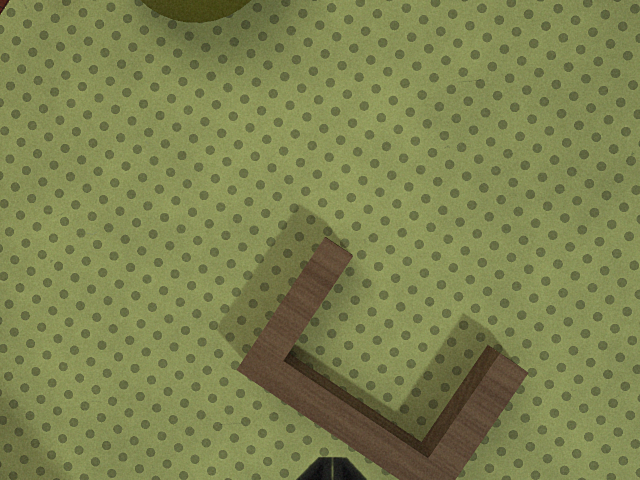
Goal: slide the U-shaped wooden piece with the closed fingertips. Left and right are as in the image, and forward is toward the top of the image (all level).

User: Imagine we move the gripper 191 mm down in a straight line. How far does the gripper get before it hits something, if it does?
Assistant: All the way
